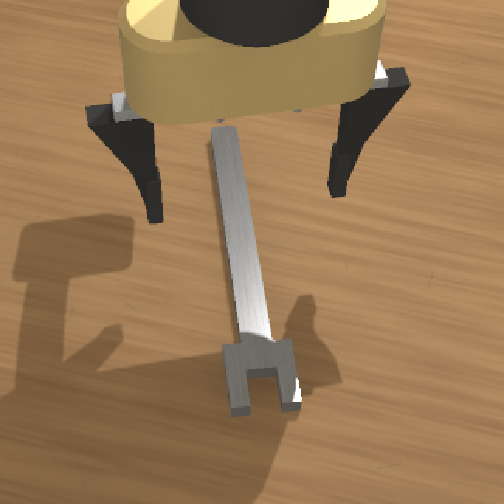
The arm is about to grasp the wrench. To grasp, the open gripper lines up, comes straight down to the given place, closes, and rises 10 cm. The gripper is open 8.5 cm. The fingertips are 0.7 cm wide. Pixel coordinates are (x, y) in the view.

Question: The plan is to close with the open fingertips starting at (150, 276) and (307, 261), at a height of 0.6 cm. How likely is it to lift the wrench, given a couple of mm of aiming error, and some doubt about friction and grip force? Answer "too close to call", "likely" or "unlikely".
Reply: likely
